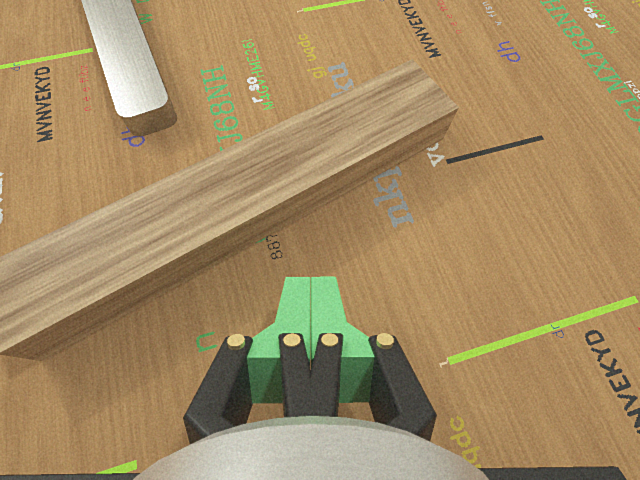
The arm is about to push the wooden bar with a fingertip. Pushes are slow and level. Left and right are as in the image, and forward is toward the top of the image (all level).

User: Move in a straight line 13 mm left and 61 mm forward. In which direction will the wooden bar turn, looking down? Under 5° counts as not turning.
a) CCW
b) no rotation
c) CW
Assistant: a
